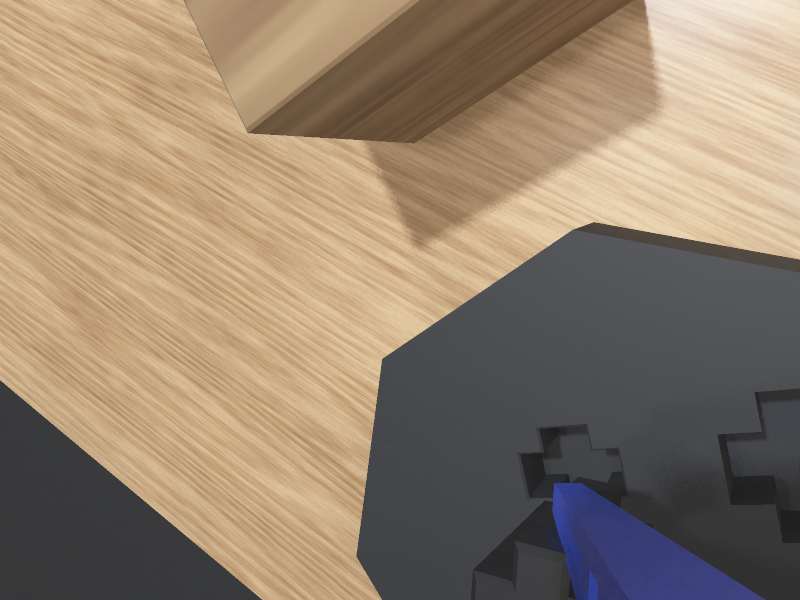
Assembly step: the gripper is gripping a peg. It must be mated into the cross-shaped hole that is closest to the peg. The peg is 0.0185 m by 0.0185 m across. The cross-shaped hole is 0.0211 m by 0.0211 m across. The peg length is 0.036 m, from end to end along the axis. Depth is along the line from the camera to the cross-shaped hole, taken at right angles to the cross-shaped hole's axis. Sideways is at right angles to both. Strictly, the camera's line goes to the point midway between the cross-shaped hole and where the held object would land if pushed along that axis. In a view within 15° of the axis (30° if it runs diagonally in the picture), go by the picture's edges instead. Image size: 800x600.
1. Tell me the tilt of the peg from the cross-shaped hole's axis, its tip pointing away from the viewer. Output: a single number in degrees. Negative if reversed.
7.5

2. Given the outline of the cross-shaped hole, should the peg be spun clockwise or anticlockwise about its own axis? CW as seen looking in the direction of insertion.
anticlockwise

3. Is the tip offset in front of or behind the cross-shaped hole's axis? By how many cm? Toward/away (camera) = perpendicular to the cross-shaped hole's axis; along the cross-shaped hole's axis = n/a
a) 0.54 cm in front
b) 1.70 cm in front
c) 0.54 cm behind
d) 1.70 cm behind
a

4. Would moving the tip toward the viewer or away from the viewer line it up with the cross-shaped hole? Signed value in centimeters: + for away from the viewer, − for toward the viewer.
0.54

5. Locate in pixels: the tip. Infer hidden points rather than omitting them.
[596, 531]

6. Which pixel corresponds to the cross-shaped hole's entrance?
[571, 475]

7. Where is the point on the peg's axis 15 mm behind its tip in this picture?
[575, 562]

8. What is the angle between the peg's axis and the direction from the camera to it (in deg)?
22.5

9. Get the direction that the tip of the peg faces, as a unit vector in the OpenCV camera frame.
[0.47, -0.02, 0.88]

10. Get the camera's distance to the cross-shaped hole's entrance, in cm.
15.6 cm

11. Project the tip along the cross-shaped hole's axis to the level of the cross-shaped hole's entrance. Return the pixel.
[620, 476]
